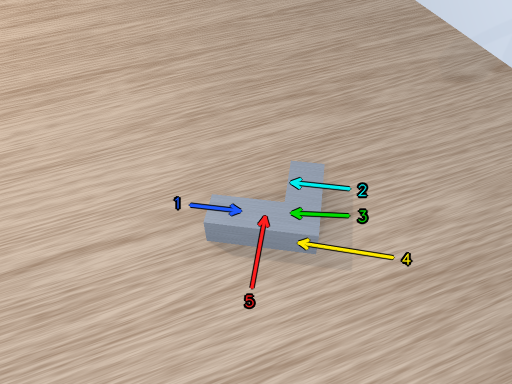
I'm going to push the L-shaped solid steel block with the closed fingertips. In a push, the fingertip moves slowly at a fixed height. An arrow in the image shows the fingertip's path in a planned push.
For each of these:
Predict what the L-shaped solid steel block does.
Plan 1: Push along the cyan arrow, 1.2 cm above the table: It slides, and turns counterclockwise by about 25° (seen from above).
